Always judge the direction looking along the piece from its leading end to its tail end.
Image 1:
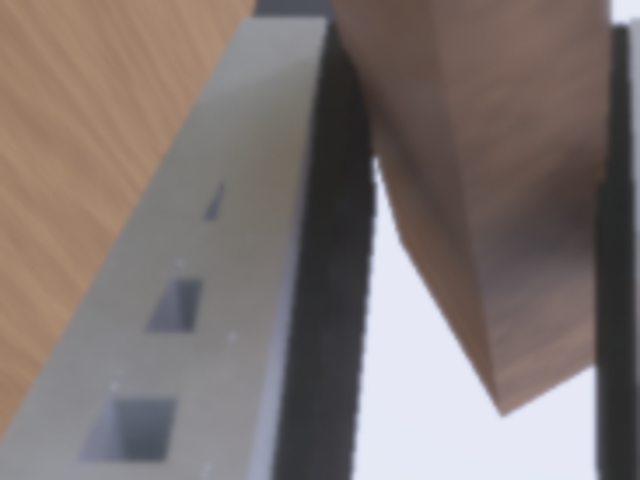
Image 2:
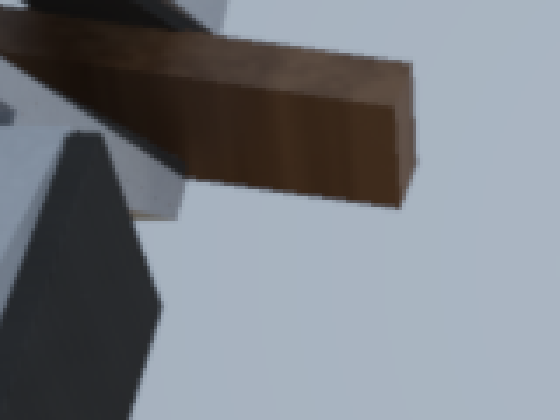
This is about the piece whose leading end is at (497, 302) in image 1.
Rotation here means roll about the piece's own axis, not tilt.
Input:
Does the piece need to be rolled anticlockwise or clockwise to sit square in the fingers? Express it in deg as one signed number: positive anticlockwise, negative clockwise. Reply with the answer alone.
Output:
30.3
